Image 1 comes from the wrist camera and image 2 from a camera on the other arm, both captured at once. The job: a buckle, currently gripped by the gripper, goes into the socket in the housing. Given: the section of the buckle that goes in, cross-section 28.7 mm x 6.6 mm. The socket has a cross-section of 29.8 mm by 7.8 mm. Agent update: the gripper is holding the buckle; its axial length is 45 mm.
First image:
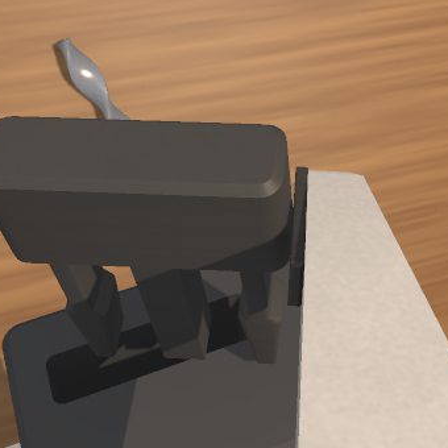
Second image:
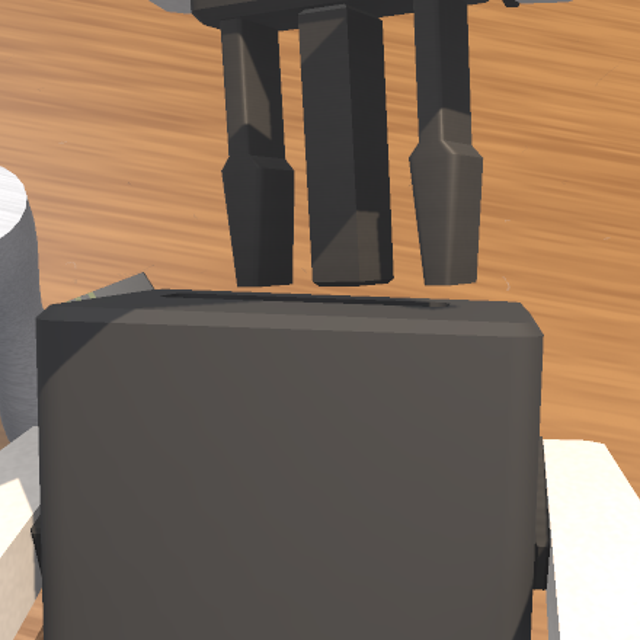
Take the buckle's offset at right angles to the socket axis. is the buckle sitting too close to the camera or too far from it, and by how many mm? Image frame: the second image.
too close to the camera, 2.4 mm
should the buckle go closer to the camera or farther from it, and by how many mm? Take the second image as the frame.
farther from the camera, 2.4 mm
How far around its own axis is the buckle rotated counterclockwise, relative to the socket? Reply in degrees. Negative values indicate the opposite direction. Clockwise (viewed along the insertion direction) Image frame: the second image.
-26
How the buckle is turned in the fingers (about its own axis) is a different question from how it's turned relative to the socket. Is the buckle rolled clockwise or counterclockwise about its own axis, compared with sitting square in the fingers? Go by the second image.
Clockwise
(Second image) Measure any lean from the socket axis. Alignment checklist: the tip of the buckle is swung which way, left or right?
right
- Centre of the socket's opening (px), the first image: (153, 346)
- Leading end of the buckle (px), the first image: (189, 338)
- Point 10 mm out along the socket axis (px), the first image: (145, 312)
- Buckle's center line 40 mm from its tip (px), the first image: (137, 175)
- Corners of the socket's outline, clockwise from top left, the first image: (43, 358), (243, 291), (260, 334), (54, 407)
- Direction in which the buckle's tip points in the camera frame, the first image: [0.01, 0.64, 0.77]
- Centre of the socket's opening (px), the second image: (309, 299)
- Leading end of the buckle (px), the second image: (354, 285)
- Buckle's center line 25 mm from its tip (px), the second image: (342, 38)
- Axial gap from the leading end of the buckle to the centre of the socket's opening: 0.18 cm
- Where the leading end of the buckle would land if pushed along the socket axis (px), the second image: (353, 302)
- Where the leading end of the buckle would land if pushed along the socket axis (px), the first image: (190, 344)
